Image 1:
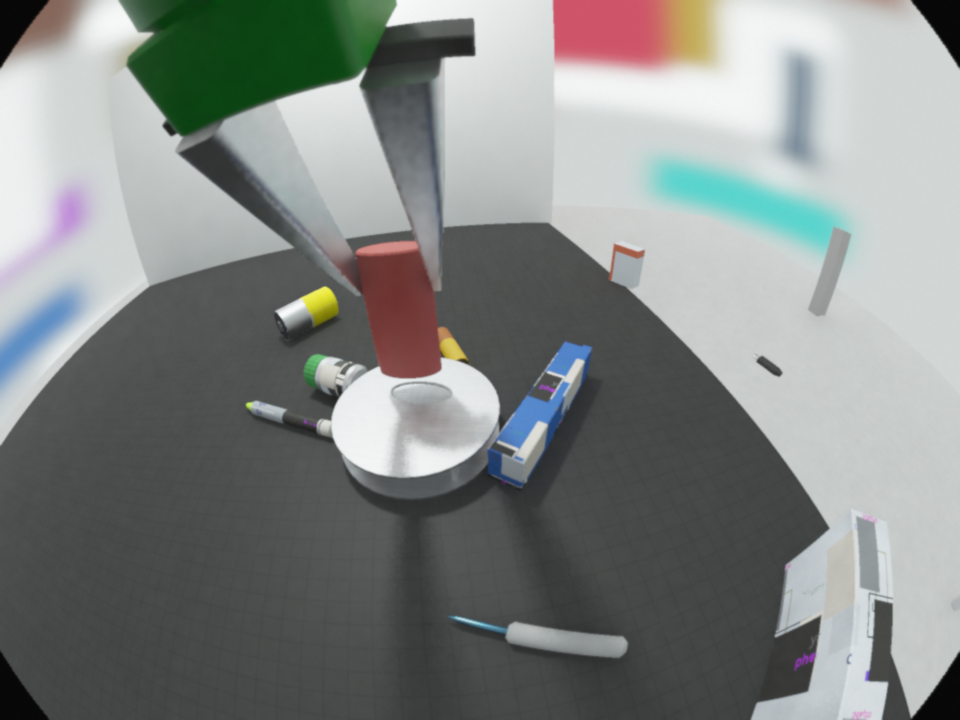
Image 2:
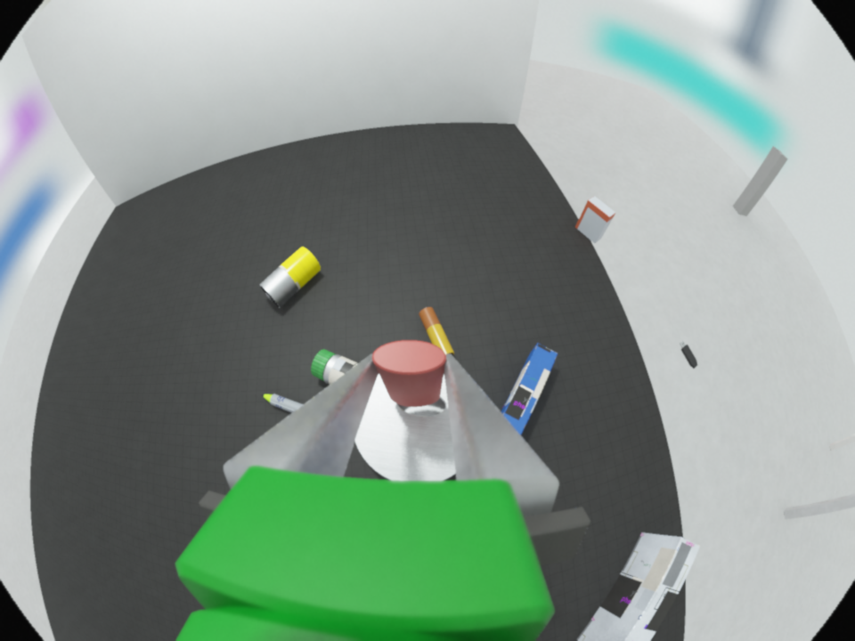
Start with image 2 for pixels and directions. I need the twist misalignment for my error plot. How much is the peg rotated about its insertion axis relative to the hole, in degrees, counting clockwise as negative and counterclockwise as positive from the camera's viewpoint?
7.3°
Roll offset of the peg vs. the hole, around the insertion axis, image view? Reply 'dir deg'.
ccw 7.3
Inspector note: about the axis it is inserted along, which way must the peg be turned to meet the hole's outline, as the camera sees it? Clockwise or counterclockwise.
clockwise
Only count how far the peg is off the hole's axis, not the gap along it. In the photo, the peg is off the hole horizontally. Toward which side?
The left side
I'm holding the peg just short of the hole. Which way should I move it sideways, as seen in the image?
Right.
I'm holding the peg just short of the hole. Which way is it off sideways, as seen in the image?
Left.
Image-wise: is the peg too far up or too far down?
Too far up
